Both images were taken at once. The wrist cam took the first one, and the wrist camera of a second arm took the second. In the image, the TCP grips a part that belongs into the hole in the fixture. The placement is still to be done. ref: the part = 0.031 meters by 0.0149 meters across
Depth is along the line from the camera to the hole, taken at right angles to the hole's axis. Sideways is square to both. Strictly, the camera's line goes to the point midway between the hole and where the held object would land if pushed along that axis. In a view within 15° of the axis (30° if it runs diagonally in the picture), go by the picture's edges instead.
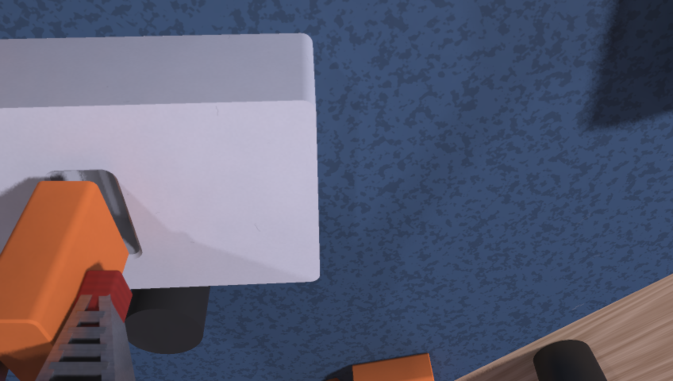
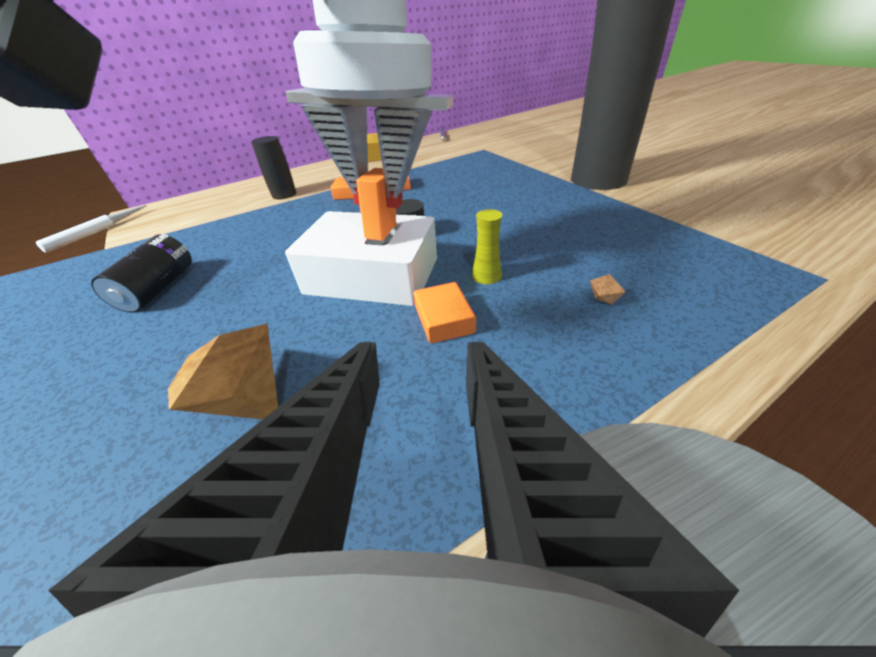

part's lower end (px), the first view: (86, 220)

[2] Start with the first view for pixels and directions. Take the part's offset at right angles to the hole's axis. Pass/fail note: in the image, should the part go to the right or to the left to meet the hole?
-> To the right

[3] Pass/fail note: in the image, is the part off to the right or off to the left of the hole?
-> Off to the left
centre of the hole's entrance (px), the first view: (96, 218)
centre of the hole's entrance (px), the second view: (382, 233)
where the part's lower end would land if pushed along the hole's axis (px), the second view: (381, 235)
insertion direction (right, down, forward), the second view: [0.06, 0.74, 0.67]
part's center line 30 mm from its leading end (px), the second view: (377, 188)

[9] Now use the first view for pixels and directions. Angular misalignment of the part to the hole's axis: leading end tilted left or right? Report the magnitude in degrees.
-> 0°

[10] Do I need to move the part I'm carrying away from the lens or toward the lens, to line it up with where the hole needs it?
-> I need to move it away from the lens.

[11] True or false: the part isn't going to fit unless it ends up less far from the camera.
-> False
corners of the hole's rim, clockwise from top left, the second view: (380, 223), (400, 224), (385, 245), (364, 243)
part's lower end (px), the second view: (381, 230)
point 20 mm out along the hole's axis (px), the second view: (377, 207)
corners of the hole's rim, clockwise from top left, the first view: (45, 174), (110, 172), (140, 256), (84, 258)

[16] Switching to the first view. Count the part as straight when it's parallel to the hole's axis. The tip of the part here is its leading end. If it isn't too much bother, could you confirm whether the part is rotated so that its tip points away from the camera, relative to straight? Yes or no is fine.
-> No

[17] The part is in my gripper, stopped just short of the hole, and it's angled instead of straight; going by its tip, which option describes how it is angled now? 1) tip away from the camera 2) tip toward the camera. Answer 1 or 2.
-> 2
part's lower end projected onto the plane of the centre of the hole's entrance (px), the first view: (91, 210)
